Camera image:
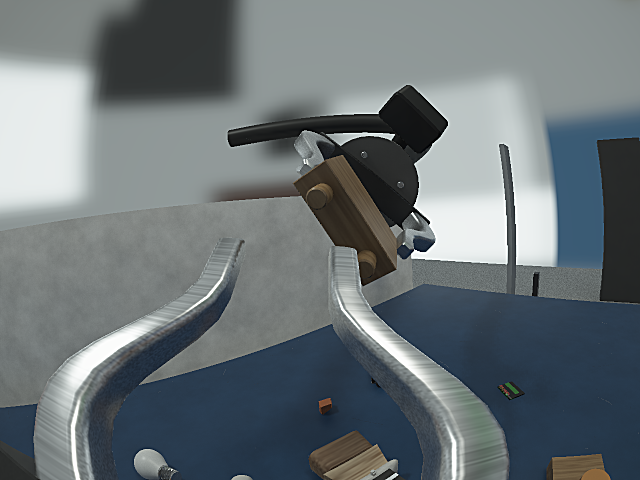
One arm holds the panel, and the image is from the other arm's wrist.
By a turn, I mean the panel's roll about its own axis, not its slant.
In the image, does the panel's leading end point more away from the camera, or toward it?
toward

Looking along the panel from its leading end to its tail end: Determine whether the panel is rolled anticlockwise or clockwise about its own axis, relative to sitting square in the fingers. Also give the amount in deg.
clockwise, 17.9°
